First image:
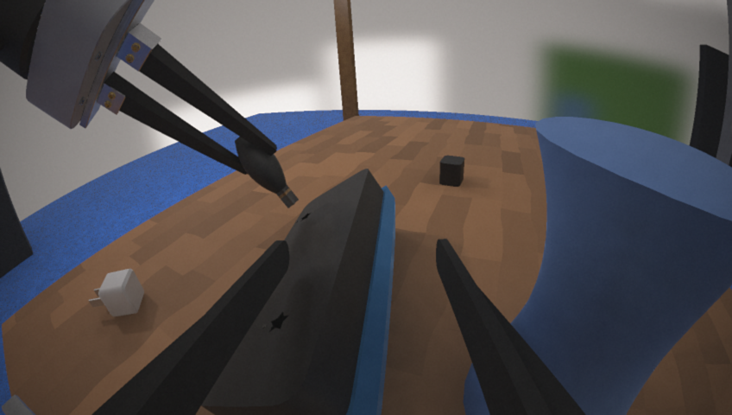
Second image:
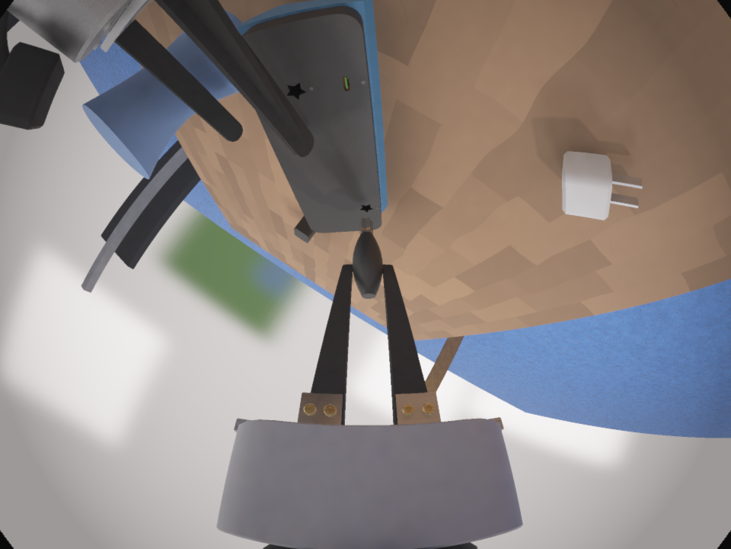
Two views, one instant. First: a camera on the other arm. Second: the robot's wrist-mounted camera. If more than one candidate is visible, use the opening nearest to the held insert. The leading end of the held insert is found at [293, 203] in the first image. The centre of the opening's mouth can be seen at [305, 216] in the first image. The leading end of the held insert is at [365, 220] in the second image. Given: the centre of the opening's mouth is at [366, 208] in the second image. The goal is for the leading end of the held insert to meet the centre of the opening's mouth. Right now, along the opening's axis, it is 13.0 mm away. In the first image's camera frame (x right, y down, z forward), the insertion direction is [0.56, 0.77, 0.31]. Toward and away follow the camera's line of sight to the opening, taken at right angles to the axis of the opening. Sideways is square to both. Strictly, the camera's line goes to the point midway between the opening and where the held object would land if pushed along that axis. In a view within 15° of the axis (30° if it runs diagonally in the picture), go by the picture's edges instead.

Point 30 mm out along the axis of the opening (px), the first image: [279, 183]
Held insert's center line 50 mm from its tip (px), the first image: [247, 147]
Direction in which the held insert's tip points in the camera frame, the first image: [0.58, 0.76, 0.29]
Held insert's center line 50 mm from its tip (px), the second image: [368, 283]
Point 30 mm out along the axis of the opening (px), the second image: [366, 241]
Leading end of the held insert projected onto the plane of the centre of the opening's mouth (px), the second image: [365, 206]
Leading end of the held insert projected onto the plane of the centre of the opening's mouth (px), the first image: [304, 218]
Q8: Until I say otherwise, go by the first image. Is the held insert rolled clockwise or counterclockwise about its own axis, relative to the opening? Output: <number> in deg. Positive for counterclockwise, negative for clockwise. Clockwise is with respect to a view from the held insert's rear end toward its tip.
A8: -1
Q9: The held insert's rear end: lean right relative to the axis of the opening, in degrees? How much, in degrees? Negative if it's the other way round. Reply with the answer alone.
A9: -1
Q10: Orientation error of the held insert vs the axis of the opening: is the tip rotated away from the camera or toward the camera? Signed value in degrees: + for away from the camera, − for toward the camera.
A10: -1
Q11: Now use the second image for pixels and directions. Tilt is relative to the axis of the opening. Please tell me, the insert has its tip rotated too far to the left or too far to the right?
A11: Too far to the left.
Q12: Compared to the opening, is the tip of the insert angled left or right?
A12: Left.
